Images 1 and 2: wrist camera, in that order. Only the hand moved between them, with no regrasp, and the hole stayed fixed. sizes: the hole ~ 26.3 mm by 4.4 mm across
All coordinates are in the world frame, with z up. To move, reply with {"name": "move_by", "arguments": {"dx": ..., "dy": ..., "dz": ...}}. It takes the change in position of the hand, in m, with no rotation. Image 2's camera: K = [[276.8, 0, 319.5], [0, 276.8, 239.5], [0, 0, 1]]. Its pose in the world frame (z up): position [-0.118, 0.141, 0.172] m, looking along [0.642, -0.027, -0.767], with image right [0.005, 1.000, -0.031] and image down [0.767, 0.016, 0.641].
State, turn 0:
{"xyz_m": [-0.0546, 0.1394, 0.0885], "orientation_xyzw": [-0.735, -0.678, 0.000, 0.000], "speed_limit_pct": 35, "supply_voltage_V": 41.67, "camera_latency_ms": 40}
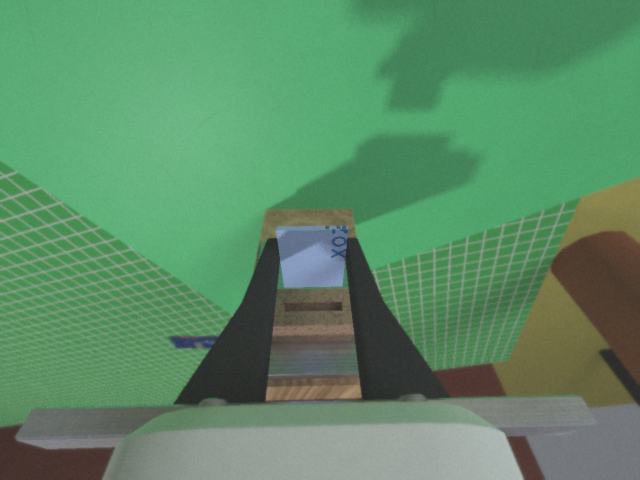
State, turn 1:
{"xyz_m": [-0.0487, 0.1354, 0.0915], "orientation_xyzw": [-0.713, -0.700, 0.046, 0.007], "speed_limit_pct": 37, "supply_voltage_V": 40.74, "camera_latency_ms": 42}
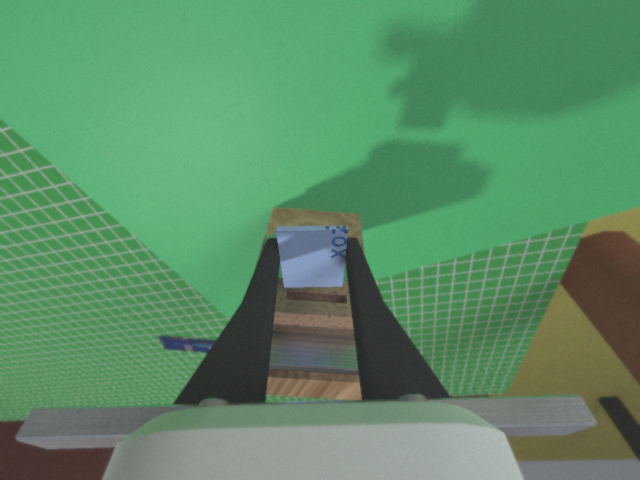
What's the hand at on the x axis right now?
-0.0487 m
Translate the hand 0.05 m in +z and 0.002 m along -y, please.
{"name": "move_by", "arguments": {"dx": 0.0000, "dy": -0.0020, "dz": 0.0500}}
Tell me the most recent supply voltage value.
40.74 V
